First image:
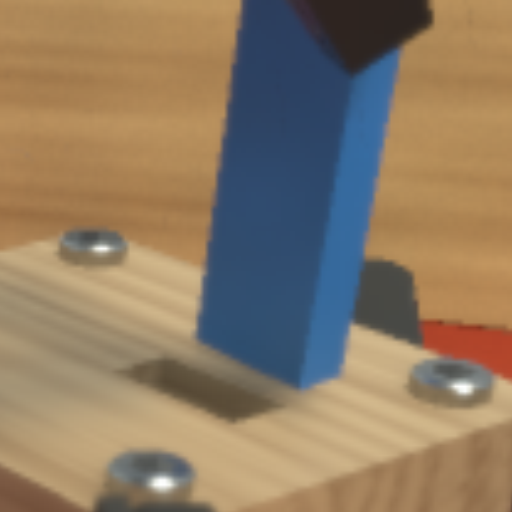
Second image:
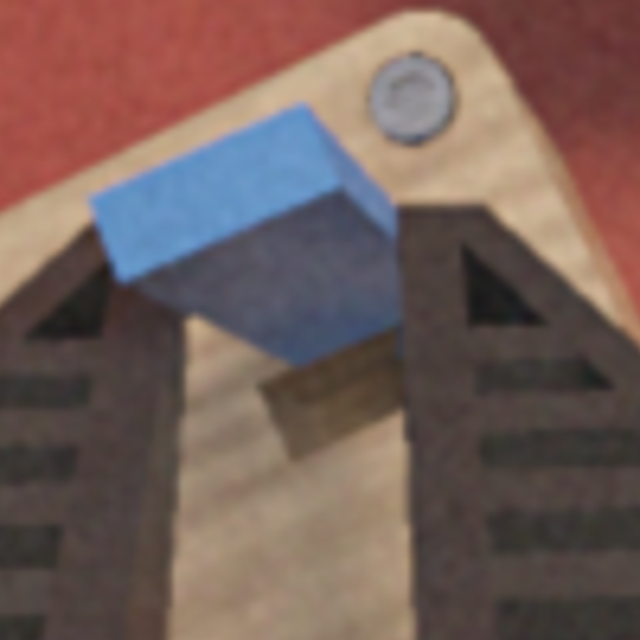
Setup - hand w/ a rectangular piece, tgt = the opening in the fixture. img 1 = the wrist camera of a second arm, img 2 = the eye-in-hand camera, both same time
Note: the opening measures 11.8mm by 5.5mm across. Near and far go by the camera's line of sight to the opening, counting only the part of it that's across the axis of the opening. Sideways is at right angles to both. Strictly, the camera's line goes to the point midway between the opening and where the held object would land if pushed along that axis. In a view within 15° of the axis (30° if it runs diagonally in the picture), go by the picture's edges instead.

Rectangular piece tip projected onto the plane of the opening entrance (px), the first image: (261, 387)
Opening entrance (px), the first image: (197, 388)
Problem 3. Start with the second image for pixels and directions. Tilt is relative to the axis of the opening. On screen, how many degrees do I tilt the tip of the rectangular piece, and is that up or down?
2°, down
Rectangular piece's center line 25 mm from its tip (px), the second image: (303, 259)
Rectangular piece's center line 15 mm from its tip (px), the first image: (298, 158)
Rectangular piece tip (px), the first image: (266, 358)
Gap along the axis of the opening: 2.3 mm
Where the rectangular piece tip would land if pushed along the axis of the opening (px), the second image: (367, 307)
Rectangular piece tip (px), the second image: (360, 303)
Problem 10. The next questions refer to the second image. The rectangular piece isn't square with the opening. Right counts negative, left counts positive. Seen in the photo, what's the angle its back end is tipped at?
-3°
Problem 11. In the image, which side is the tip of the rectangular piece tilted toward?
Left
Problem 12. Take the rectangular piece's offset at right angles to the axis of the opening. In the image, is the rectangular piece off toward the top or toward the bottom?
Top
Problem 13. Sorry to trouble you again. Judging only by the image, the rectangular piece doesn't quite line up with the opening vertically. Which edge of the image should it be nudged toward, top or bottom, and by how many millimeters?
Bottom, 4.6 mm
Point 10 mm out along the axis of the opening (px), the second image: (328, 365)
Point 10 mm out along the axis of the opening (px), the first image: (217, 257)
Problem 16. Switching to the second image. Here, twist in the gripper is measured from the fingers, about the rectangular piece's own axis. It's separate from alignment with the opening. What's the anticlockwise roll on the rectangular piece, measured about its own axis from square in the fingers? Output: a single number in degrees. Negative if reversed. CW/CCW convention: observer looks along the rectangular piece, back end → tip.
21
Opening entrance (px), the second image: (359, 382)
